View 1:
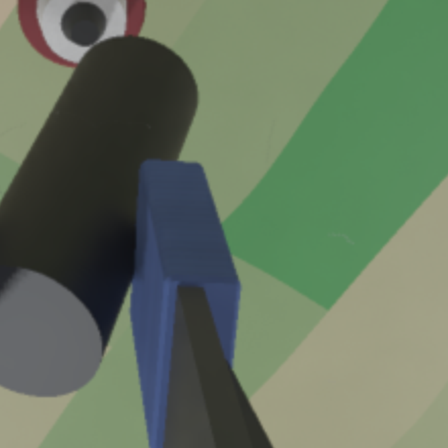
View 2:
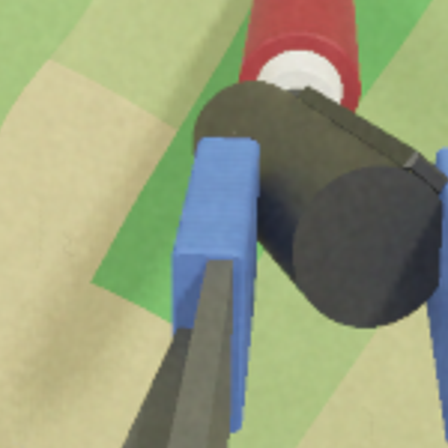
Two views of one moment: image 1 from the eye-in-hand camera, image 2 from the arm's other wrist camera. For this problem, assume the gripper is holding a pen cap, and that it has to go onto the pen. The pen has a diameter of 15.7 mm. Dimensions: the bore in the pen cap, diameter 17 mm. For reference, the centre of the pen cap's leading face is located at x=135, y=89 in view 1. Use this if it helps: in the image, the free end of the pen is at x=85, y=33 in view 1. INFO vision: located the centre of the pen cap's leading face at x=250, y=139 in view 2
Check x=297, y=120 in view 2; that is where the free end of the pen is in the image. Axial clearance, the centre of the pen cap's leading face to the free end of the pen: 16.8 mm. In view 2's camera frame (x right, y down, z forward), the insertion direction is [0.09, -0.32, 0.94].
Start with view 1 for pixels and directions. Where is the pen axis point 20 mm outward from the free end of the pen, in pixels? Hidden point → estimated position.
x=90, y=75
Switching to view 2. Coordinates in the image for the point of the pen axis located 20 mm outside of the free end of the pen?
x=294, y=169
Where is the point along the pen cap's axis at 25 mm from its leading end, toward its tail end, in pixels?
x=294, y=178
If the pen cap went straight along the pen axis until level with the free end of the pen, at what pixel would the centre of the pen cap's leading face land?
x=256, y=100
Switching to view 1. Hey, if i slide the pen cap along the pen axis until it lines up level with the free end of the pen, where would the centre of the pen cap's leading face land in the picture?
x=127, y=54
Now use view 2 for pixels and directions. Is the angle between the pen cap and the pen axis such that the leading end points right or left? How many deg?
16° left
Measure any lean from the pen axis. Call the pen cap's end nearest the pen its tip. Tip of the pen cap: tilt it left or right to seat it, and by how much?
Right by 16°
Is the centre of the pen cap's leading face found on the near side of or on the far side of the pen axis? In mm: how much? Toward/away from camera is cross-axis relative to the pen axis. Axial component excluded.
2.9 mm to the near side
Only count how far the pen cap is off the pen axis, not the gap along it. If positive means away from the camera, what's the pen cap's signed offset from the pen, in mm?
-2.9 mm
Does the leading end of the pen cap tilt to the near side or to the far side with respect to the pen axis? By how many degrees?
12° to the far side
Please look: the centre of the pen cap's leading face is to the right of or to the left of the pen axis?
left
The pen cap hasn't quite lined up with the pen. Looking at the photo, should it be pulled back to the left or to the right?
It should be pulled back to the right.
